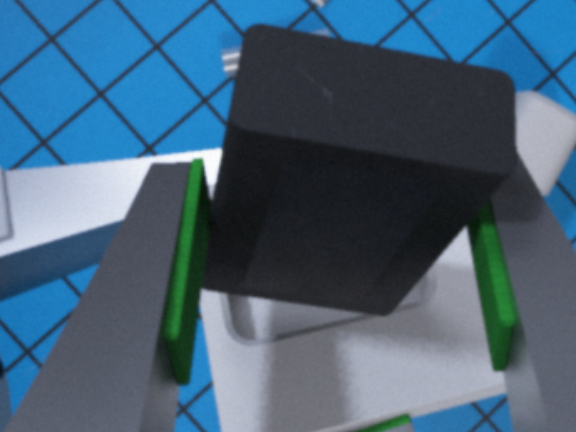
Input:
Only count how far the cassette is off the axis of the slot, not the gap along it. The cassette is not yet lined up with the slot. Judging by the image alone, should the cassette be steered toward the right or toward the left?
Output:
Toward the right
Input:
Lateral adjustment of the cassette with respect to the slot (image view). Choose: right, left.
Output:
Right
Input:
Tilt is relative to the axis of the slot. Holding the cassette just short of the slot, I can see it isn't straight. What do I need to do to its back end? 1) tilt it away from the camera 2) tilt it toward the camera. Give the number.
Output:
2
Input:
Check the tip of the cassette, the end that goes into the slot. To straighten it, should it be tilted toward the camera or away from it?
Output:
Away from it
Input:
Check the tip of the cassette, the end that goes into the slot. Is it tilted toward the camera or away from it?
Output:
Toward the camera
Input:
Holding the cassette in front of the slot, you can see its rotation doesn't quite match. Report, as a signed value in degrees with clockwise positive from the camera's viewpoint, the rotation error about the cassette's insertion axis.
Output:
+19 degrees
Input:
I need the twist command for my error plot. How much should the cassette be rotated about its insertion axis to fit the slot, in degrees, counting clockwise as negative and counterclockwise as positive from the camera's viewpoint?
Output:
19°
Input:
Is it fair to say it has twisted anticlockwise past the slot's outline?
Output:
No
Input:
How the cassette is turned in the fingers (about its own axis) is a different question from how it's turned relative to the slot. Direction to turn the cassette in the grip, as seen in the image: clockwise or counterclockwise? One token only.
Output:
counterclockwise
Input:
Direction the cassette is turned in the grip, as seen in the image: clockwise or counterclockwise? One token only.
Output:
clockwise
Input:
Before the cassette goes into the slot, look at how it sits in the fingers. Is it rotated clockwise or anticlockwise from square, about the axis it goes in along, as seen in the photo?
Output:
It's rotated clockwise from square.
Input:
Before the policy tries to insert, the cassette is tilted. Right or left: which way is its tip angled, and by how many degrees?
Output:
Left, 7 degrees
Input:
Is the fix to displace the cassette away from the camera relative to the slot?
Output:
Yes
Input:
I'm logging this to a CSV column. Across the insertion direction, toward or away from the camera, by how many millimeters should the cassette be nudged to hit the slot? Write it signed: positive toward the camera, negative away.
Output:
-2.8
